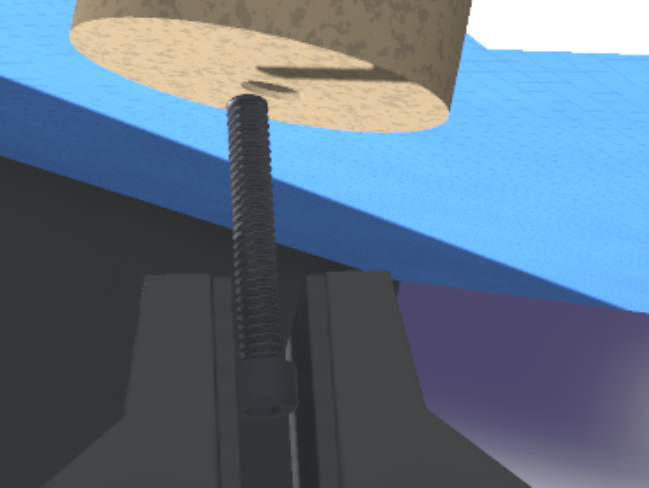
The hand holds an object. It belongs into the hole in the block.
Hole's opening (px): x=272, y=91
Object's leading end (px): x=247, y=103
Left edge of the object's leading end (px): x=226, y=103
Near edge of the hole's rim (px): x=274, y=85
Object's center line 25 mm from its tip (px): x=260, y=358
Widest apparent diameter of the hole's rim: 56 px
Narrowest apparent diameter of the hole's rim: 12 px
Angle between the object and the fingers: 0 degrees
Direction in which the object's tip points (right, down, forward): [-0.05, -0.96, 0.29]
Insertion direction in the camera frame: [0.20, -0.98, -0.02]
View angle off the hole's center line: 78 degrees
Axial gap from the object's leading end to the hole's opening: 3.1 mm
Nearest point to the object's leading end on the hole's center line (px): x=266, y=121
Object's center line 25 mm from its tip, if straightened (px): x=194, y=366
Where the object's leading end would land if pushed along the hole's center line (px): x=253, y=70

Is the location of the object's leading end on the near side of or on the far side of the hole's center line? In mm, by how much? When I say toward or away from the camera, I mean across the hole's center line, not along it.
Near side, 7.0 mm

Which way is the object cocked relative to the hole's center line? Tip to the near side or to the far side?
Far side

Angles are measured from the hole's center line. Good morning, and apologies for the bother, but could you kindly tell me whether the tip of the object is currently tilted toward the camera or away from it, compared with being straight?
Away

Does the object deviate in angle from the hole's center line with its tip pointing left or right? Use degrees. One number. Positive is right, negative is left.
-13

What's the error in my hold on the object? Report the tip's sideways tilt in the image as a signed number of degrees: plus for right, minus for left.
-13°
